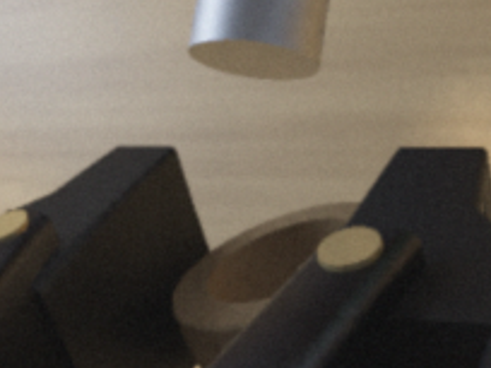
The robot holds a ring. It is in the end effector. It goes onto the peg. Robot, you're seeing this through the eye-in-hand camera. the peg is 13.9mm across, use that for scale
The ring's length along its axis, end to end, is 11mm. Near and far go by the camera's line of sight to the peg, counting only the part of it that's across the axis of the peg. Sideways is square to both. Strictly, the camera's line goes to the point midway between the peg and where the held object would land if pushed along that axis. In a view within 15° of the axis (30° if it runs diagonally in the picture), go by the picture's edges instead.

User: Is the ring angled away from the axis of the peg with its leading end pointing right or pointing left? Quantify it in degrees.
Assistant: 25 degrees left
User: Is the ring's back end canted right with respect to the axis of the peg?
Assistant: Yes
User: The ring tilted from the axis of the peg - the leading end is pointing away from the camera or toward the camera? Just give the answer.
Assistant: Toward
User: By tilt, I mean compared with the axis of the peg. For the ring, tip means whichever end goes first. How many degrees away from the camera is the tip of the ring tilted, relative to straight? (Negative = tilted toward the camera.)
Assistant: -26°
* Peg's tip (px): [253, 61]
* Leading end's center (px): [283, 257]
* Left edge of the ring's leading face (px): [171, 296]
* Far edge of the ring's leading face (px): [263, 221]
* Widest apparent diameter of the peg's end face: 132 px
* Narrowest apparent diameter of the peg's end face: 37 px
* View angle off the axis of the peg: 75 degrees
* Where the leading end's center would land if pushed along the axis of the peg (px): [301, 68]
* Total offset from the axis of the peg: 5.0 mm
